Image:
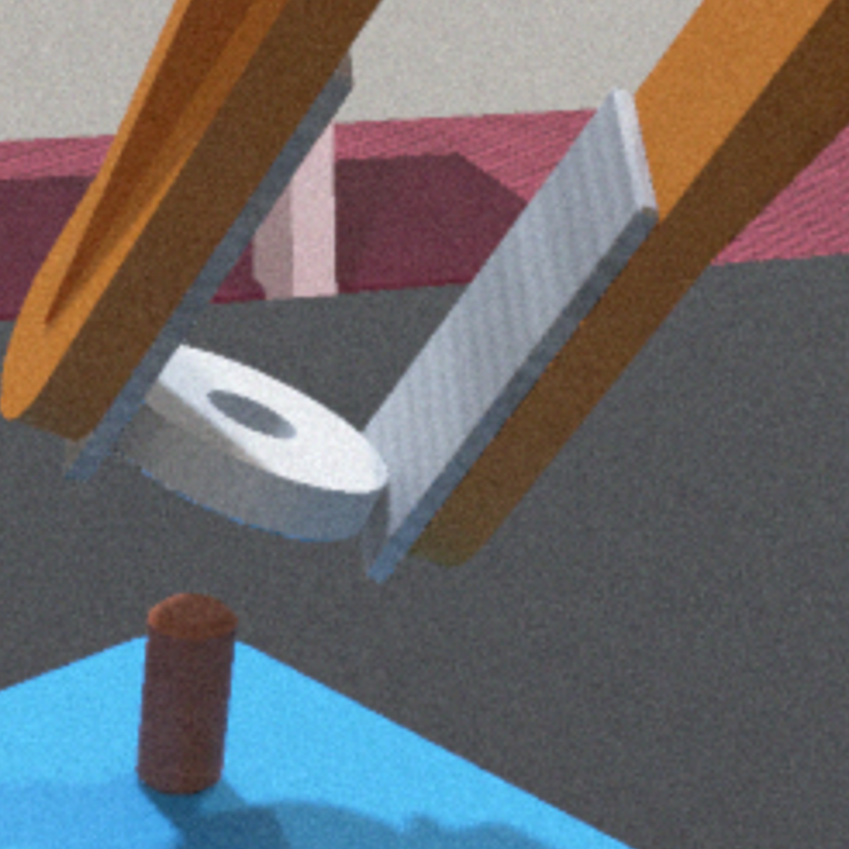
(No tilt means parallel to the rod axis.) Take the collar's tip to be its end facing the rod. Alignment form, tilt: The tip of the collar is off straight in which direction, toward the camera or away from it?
The tip is off straight by 5° toward the camera.
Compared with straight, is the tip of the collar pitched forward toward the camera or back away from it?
The tip is pitched forward toward the camera.
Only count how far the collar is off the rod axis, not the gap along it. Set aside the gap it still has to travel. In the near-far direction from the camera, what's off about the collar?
It's too near the camera.
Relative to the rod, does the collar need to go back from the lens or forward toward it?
Back from the lens, 0.9 mm.
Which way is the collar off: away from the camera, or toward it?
toward
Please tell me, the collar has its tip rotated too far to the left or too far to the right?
Too far to the left.
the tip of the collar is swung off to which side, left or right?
left
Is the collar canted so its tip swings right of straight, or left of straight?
Left
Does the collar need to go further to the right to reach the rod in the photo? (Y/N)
N
